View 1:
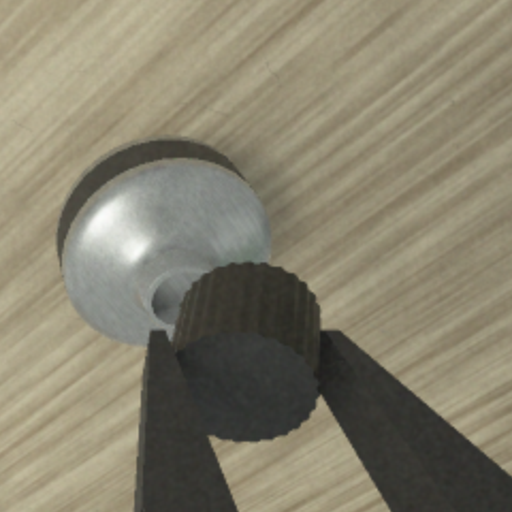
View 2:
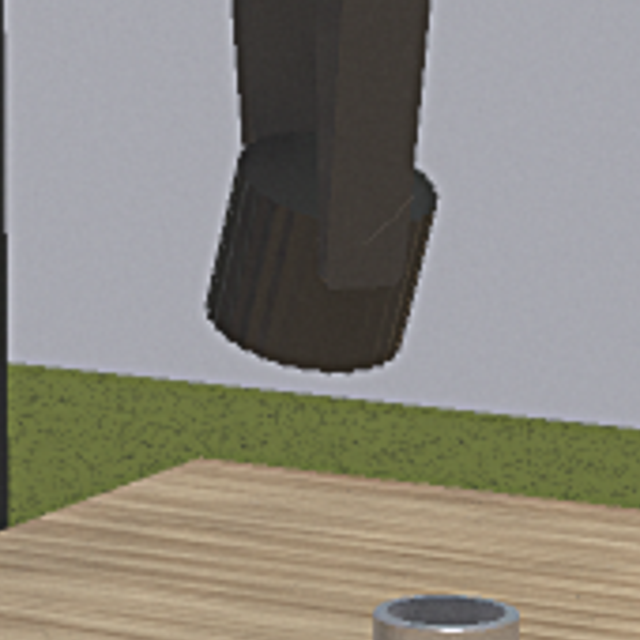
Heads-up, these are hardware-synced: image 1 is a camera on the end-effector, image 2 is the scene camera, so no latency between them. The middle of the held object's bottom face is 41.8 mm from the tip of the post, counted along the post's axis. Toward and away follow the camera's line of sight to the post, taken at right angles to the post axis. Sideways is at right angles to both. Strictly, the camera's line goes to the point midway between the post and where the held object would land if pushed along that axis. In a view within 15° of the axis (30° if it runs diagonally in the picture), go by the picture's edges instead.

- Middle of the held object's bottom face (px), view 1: x=247, y=317
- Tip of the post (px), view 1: x=182, y=299
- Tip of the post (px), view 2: x=446, y=611
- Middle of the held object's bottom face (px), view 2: x=303, y=323
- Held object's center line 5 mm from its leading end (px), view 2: x=310, y=292
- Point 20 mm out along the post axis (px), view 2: x=447, y=470
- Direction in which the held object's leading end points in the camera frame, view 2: [-0.12, 0.86, 0.50]
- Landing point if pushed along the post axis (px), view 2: x=302, y=619
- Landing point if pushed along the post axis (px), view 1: x=197, y=227
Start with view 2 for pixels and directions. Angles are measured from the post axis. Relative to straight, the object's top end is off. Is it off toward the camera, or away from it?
toward
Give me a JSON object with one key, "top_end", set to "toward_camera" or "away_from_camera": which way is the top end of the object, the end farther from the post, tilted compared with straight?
{"top_end": "toward_camera"}
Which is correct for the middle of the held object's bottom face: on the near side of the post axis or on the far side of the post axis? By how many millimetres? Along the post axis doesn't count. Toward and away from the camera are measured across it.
6 mm to the near side
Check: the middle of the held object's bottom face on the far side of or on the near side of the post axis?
Near side
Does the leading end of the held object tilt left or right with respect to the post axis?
Left
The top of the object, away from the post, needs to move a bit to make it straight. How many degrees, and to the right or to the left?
12° to the left
